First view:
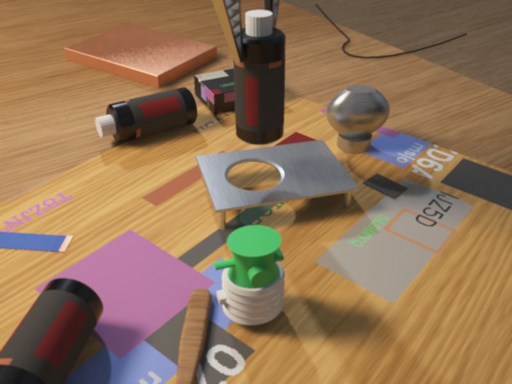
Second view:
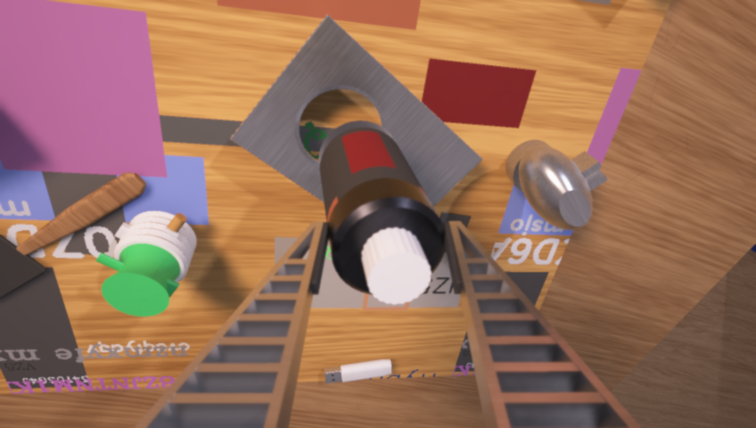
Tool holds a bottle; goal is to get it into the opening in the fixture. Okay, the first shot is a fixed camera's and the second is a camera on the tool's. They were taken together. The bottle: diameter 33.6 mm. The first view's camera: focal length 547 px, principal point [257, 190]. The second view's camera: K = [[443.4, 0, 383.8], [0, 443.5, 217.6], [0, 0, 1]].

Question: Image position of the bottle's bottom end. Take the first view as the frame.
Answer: [259, 135]
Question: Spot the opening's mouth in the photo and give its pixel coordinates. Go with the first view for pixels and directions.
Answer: [254, 174]
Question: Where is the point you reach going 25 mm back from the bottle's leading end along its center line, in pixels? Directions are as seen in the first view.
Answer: [259, 102]
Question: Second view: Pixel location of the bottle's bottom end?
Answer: [358, 157]
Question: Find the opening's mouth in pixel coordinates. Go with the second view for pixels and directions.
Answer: [341, 130]
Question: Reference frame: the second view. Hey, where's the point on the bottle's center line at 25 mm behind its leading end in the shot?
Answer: [367, 183]
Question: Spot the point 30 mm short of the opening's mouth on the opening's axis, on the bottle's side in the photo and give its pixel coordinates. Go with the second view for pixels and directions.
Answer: [346, 157]
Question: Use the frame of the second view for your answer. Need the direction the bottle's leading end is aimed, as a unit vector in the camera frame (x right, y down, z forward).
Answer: [-0.18, -0.49, 0.85]
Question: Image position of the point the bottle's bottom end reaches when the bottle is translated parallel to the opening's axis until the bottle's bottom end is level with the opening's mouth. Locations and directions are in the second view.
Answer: [352, 131]
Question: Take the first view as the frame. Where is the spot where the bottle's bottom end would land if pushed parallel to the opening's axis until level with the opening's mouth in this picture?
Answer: [259, 170]
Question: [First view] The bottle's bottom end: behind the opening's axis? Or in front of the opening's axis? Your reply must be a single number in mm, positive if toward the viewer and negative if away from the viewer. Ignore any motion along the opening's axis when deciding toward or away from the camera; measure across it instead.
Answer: -4.2
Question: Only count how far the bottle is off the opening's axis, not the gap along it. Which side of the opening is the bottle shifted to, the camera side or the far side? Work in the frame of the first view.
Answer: The far side, 4.2 mm.
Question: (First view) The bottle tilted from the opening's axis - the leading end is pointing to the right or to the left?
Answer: Right
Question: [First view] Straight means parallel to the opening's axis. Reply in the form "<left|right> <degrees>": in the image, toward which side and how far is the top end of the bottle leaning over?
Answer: left 2
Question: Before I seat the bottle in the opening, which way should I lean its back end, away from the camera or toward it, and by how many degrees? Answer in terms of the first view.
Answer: Toward the camera, by 2 degrees.
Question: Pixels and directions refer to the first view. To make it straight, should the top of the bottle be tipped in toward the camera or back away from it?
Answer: It should be tipped 2 degrees in toward the camera.
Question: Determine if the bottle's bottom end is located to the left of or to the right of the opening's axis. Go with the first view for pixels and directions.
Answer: Right
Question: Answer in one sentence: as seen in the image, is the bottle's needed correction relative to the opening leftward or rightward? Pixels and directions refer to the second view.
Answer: Its needed correction is leftward.
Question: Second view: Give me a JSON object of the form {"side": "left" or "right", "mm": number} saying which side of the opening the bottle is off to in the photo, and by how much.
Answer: {"side": "right", "mm": 5.1}
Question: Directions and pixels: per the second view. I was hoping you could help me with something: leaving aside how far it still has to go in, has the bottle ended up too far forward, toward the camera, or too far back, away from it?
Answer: back
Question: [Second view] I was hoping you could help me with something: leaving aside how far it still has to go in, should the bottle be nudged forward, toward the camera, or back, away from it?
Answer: forward
